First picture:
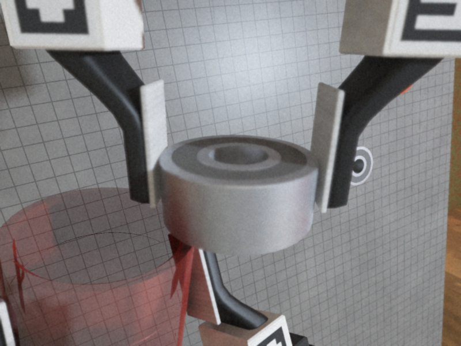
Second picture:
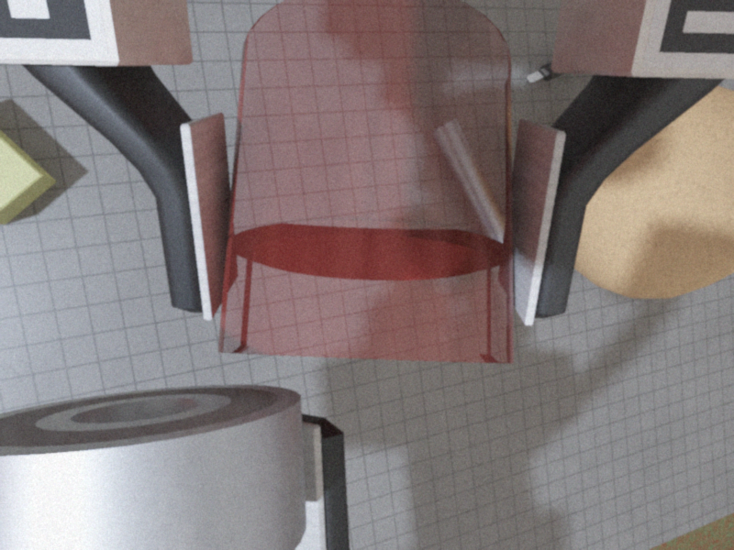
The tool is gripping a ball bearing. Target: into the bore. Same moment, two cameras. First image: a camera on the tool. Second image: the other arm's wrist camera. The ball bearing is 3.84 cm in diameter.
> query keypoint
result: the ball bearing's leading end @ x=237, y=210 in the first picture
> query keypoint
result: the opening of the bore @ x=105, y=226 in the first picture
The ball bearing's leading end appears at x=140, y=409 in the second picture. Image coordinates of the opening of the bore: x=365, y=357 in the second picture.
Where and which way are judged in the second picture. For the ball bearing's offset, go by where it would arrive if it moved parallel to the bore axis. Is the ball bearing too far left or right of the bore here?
left

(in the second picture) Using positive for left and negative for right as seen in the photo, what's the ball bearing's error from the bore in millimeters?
+30 mm

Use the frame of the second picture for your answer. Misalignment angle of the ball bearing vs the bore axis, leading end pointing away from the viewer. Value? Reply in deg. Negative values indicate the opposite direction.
-4

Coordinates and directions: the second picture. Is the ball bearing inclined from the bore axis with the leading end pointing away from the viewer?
no

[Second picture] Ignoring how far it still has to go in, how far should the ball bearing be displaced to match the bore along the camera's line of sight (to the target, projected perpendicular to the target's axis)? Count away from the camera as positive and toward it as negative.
+14 mm

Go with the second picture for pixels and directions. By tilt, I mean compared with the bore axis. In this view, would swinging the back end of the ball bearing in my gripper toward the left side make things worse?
No
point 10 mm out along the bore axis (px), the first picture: x=105, y=190
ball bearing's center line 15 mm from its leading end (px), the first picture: x=238, y=156
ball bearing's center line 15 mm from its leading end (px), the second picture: x=143, y=538
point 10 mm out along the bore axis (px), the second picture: x=362, y=421
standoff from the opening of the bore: 7 mm
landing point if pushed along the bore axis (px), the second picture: x=146, y=350
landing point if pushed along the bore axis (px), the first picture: x=233, y=233
